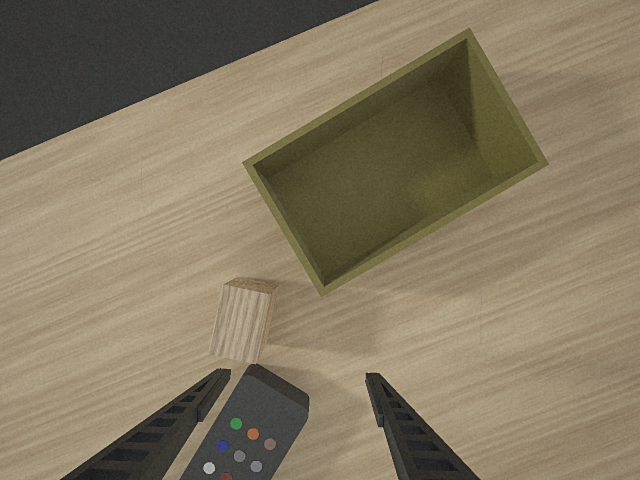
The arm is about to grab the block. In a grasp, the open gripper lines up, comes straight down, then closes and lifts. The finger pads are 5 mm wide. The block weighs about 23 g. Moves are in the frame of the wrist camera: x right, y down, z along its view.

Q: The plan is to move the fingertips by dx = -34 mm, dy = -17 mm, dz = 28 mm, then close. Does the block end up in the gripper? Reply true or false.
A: false

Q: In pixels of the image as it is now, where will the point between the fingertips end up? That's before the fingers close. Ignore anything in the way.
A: (240, 323)
